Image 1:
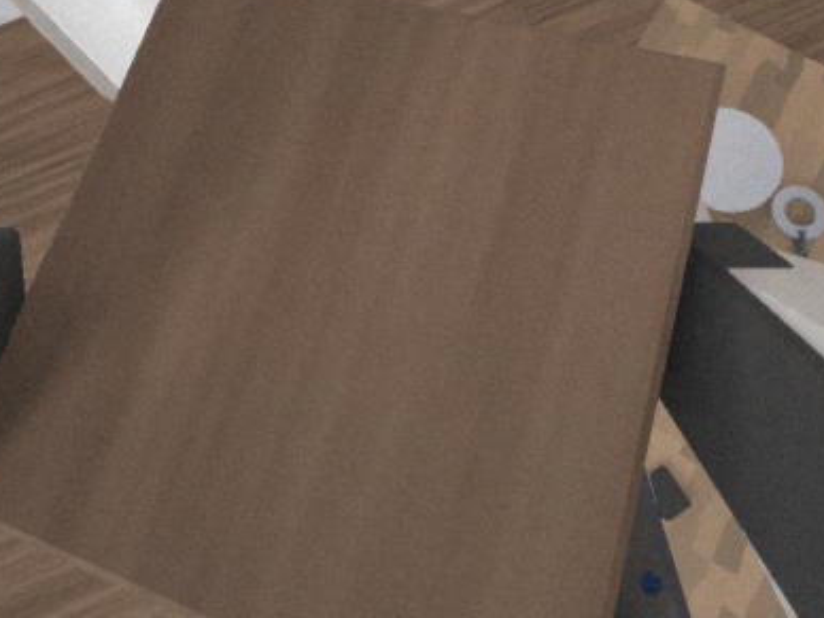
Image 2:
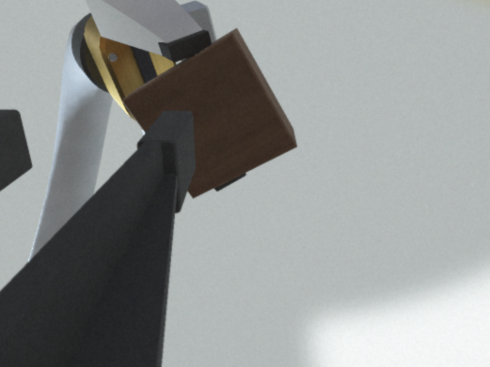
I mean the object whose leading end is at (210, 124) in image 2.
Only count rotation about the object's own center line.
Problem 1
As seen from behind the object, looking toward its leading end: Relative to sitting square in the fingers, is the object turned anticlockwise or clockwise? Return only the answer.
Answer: Clockwise
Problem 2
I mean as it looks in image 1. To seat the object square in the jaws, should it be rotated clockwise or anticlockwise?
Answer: Anticlockwise
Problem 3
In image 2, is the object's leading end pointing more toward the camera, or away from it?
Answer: Toward
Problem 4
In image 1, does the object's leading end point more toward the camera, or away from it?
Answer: Away
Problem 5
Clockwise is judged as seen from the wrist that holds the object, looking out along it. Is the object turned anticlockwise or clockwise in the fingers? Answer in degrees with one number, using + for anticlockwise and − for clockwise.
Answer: -18.7
